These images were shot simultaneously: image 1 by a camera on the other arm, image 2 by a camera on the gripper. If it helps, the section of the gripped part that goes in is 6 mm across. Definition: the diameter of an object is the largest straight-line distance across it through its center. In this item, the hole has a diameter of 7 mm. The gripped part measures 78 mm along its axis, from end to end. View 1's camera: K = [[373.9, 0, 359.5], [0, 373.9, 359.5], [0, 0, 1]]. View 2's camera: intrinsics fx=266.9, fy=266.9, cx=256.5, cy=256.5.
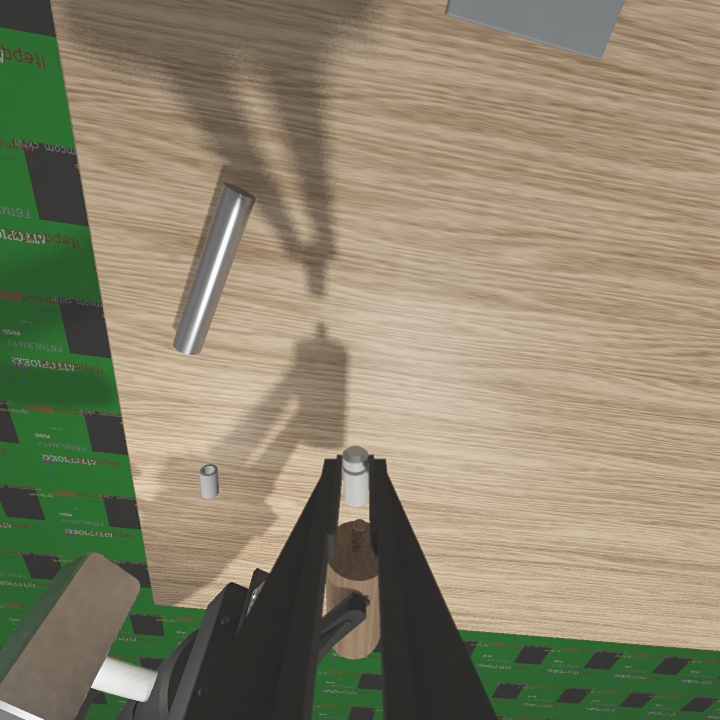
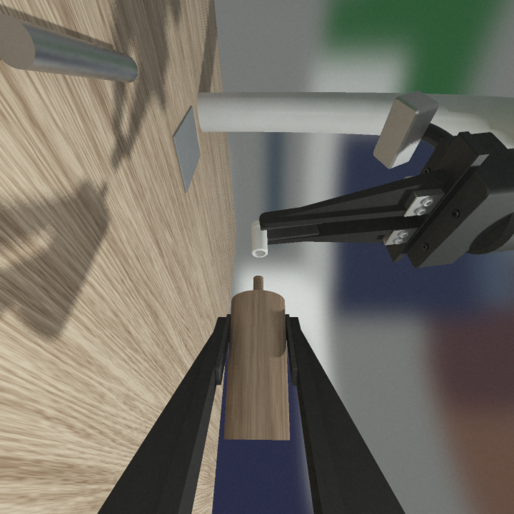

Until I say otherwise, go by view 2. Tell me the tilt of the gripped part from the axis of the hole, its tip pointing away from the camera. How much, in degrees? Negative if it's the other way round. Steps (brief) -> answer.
If it were straight, the gripped part would be seen about 63° from end-on
It's seen about 60° from end-on
Its back end leans 63 - 60 = 3° closer to the camera, so its tip points farther from the camera
Answer: 3
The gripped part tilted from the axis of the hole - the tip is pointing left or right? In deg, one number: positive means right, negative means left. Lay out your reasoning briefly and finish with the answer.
Tip at [258, 277]
50 mm back along its center line: [257, 369]
If it were straight, that would be at [259, 369]
The difference has a component of 1.9 px left
At about 2.08 px/mm, that's 1.9 / 2.08 = 0.9 mm
Its back end leans asin(0.9 / 50) = 1° that way, so its tip points right
Answer: 1
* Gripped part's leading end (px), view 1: [359, 524]
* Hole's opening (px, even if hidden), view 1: [356, 498]
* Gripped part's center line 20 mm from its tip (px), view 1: [357, 555]
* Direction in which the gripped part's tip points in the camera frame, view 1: [0.04, -0.89, -0.46]
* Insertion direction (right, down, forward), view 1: [-0.01, -0.90, -0.44]
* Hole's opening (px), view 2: [259, 253]
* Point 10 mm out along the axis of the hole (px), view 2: [259, 267]
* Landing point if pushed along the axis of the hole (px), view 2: [258, 254]
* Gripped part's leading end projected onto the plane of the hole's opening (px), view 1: [359, 496]
